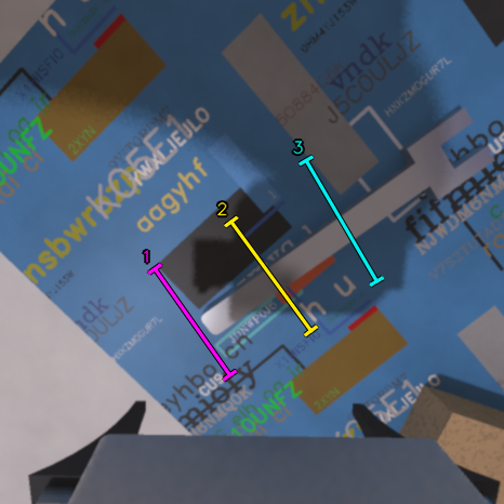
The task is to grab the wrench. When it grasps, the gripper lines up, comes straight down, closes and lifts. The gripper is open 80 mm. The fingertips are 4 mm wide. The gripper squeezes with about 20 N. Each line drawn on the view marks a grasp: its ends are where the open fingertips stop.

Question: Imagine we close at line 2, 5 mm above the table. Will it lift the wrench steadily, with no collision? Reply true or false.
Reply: true
